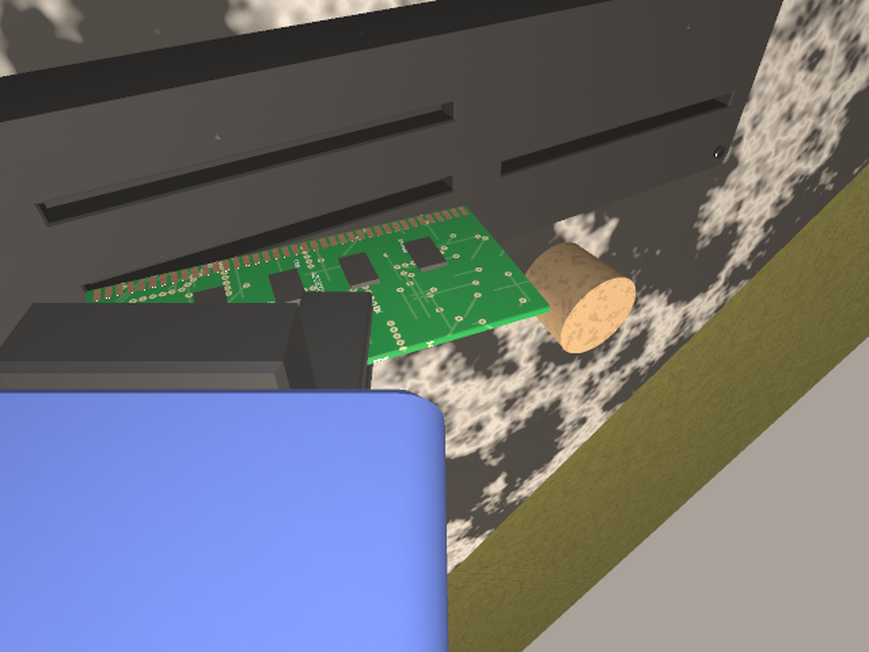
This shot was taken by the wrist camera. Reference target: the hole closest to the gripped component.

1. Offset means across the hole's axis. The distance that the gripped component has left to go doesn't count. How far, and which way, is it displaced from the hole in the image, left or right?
1.5 mm left
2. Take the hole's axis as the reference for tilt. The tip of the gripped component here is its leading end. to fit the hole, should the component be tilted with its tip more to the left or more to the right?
left
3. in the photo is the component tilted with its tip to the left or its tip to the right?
right
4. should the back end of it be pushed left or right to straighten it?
right
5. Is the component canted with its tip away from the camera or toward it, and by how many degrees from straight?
Tip away from the camera, 3°
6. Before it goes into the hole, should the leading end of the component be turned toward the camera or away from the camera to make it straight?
toward
